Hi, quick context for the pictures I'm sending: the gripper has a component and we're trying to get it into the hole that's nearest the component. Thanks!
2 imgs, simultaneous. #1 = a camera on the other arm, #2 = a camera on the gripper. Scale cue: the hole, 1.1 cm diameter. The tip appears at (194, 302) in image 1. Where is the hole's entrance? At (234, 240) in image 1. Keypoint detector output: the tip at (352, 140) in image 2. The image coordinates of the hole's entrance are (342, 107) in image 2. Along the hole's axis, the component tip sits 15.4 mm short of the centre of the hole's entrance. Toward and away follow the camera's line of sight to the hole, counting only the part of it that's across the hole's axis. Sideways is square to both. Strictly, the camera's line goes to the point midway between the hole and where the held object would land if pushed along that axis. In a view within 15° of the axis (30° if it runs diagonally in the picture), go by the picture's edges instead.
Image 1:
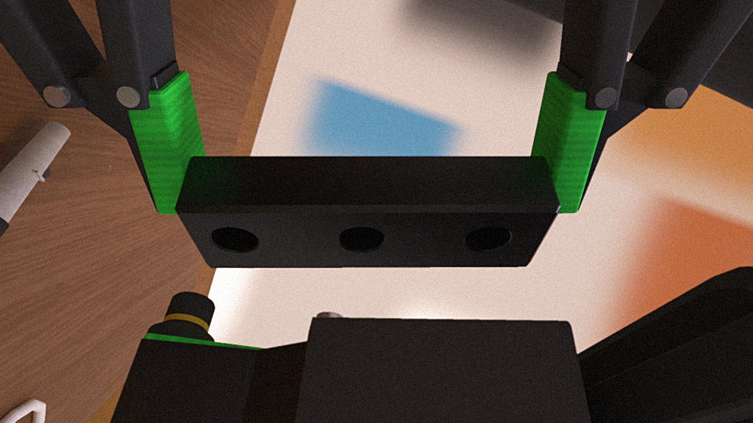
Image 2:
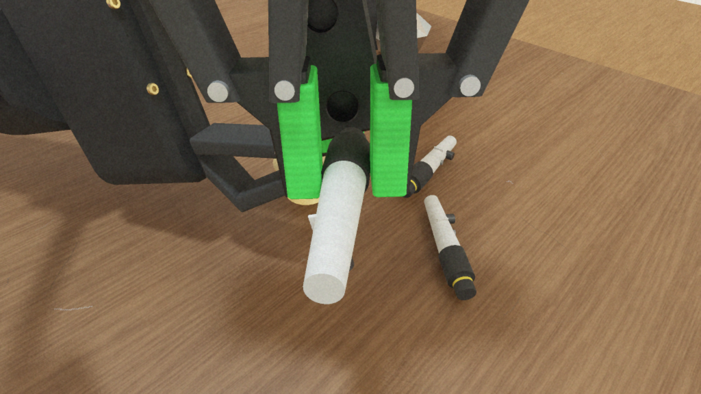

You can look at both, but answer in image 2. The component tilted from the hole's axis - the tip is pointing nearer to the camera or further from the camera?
Nearer
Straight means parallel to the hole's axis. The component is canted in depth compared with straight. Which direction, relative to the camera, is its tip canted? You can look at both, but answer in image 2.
Toward the camera
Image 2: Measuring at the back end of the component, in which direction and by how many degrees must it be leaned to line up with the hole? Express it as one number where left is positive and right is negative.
-5.8°
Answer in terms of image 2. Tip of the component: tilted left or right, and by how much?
Right by 5.8°
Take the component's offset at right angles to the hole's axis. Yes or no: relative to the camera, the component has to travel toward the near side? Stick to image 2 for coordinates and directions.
Yes
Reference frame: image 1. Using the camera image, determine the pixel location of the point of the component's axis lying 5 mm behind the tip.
(187, 322)
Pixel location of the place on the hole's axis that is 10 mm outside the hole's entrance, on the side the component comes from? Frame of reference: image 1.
(227, 277)
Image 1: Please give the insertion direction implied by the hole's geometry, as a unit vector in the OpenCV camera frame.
[-0.01, -0.81, 0.58]
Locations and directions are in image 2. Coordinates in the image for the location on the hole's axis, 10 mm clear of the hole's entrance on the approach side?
(342, 116)
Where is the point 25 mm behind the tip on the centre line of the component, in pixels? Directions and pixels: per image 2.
(344, 179)
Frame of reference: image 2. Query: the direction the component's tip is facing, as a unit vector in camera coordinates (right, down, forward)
[0.09, -0.54, 0.83]
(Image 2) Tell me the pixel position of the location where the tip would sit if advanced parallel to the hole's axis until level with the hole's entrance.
(351, 124)
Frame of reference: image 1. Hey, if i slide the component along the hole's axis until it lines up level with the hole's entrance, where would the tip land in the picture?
(208, 244)
